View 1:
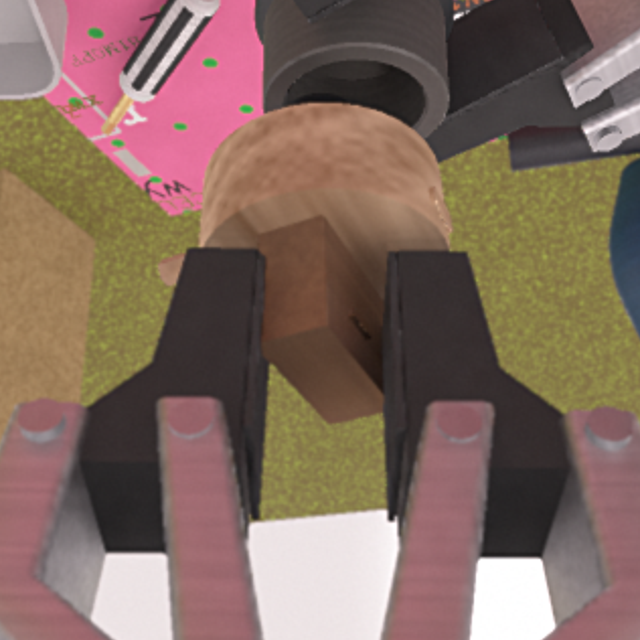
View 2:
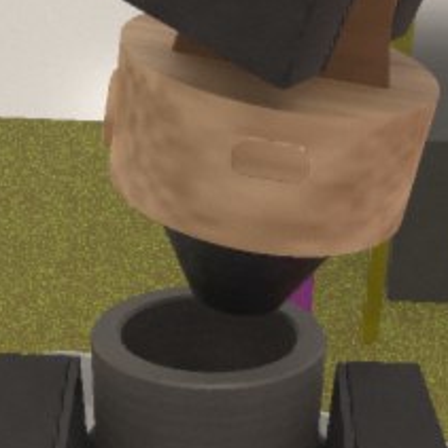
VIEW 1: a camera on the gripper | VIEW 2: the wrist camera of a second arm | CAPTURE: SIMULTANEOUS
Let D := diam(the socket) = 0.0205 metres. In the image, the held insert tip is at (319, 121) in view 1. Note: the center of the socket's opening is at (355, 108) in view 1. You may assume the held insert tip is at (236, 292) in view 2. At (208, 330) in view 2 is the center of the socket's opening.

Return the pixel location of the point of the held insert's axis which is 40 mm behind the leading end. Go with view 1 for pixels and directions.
(327, 355)
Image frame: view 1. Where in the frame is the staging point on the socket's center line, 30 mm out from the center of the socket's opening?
(358, 291)
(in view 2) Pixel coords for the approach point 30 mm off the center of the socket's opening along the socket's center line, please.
(215, 59)
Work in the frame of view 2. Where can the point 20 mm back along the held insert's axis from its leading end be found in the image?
(267, 127)
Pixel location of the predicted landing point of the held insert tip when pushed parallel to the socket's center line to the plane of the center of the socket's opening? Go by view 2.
(235, 315)
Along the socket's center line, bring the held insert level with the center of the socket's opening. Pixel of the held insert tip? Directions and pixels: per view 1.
(319, 104)
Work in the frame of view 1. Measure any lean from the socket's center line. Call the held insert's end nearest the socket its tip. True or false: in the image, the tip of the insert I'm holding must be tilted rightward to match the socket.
True
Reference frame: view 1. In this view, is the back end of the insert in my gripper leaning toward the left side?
No
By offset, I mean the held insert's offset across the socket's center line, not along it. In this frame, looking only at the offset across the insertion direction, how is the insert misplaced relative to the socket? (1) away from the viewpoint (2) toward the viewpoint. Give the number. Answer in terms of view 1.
2
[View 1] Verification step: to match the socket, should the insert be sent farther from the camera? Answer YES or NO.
YES
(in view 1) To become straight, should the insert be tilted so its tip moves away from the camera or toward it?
It should be tilted so its tip moves toward the camera.
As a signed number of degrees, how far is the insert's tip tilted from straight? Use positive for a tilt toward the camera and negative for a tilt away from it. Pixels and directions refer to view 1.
-9.1°
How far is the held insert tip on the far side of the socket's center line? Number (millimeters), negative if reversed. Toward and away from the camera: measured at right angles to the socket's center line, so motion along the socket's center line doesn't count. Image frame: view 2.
4.3
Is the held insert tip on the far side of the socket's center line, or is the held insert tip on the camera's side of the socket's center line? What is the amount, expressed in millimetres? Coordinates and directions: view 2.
far side, 4.3 mm
